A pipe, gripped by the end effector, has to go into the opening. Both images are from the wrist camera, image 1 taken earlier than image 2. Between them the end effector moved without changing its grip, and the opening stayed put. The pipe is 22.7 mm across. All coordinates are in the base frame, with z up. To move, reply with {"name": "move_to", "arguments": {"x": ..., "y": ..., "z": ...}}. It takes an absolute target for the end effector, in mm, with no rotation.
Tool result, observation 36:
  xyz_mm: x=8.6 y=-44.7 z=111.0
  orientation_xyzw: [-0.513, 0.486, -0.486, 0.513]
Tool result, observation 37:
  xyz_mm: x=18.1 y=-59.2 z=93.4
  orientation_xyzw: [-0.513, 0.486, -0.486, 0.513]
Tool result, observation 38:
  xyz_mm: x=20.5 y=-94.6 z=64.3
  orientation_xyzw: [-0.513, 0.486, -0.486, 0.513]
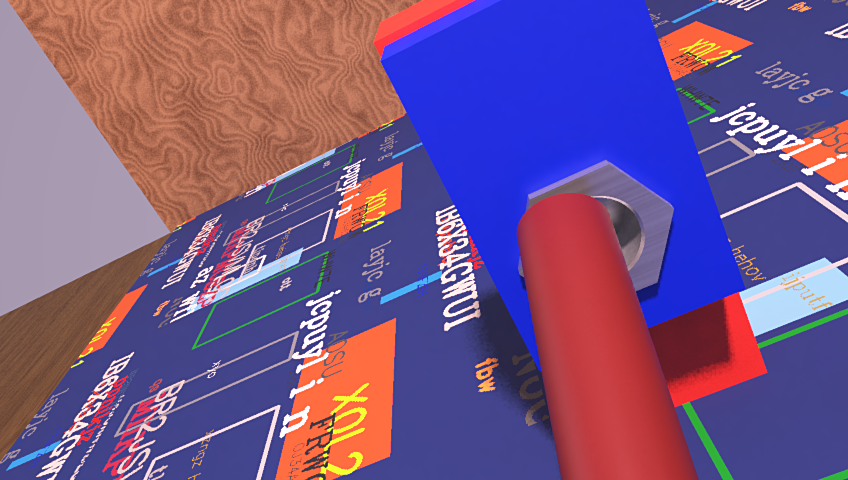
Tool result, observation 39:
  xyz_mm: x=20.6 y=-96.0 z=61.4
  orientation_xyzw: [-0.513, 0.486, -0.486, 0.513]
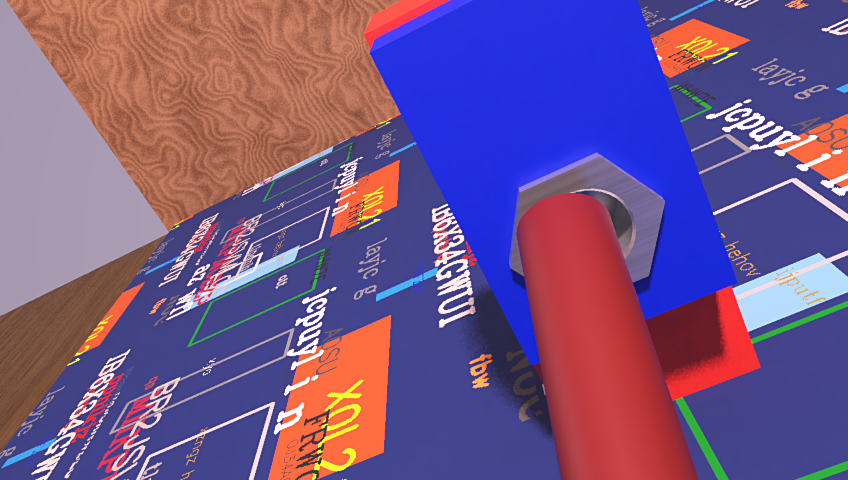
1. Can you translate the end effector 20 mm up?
{"name": "move_to", "arguments": {"x": 20.6, "y": -96.0, "z": 81.4}}
